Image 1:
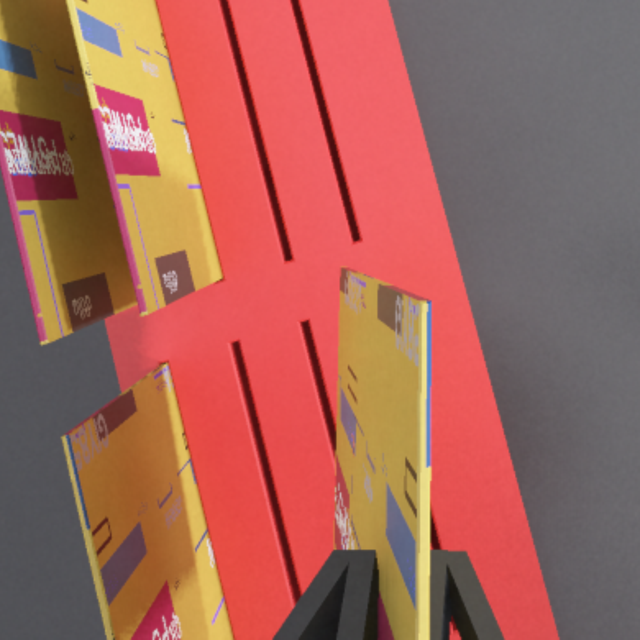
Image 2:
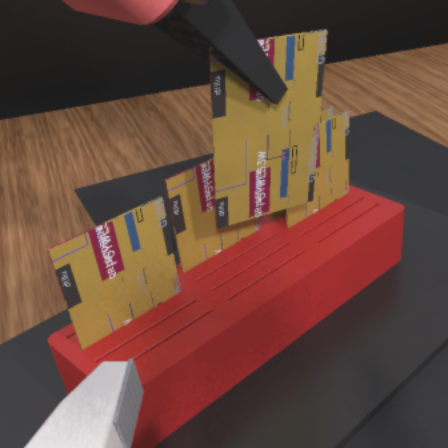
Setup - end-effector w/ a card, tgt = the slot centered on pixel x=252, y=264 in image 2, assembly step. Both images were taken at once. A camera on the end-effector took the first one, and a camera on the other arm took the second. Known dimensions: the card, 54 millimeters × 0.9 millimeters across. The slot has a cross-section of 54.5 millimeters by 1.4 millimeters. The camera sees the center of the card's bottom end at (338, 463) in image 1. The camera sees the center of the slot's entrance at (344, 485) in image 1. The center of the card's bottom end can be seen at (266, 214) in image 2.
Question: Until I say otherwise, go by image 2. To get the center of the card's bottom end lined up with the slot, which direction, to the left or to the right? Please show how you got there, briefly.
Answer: Tip at (266, 214), slot at (252, 264)
Gap along the axis ≈ 26.7 mm
Pushed straight in, it lands at (270, 258)
Its miss has a component of 17.7 px to the right
Scale that way ≈ 1.95 px/mm
Offset = 17.7 / 1.95 = 9.1 mm
Answer: Left
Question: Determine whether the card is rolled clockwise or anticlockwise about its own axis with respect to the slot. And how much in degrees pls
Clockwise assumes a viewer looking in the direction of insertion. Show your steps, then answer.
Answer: Across its tip, its midline runs from (219, 228) to (310, 201)
Matched to the slot, that would run from (227, 235) to (301, 195)
So it's rolled about 16° clockwise
Answer: 16° clockwise
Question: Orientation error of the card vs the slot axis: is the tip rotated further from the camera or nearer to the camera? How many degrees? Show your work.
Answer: If it were straight, the card would be seen about 60° from end-on
It's seen about 55° from end-on
Its rear end leans 60 - 55 = 5° nearer to the camera, so its tip points further from the camera
Answer: 5° further
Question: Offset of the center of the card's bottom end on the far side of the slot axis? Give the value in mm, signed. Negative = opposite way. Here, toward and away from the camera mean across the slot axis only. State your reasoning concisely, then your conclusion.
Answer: Image 2: tip at (266, 214), slot at (252, 264)
Image 1: tip at (338, 463), slot at (344, 485)
Let g be the gap along the axis, d the offset away from image 2's camera, and s the offset to the right in image 2
s ≈ 9.1 mm
In image 2 it looks 24.2 mm out along the axis: 0.83 g + 0.56 d - 0.01 s = 24.2
In image 1 it looks -1.5 mm across the axis (right is positive): -0.97 d + 0.25 s = -1.5
Solving: g = 26.6 mm, d = 3.9 mm
Answer: +3.9
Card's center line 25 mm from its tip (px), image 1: (351, 505)
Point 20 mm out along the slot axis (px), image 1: (337, 522)
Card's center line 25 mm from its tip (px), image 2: (267, 170)
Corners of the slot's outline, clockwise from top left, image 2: (212, 288), (287, 242), (289, 243), (214, 289)
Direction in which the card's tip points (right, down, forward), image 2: [-0.07, 0.76, 0.65]
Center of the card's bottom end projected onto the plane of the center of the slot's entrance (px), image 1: (348, 422)
